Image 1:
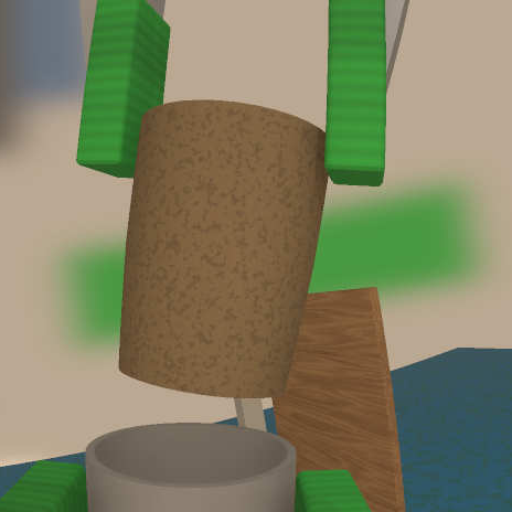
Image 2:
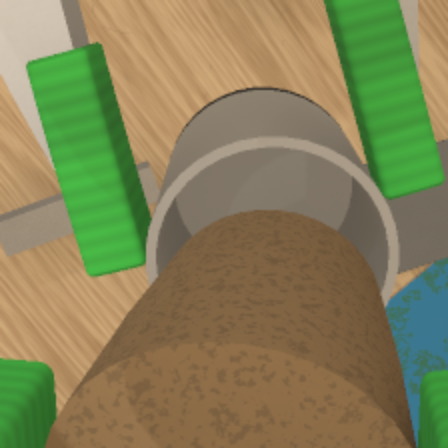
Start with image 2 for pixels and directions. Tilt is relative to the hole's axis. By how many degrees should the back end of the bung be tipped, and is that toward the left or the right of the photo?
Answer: 7°, toward the right.
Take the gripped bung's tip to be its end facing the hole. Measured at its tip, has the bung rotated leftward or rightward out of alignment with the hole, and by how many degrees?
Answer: Rightward, 7°
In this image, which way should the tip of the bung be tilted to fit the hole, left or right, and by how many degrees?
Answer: Left, 7 degrees
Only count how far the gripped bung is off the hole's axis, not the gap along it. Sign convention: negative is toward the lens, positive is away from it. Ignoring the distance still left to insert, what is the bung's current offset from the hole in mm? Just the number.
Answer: 2.8
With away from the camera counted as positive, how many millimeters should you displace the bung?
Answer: -2.8 mm
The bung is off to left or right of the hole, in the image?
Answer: Left
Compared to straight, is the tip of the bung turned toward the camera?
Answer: Yes
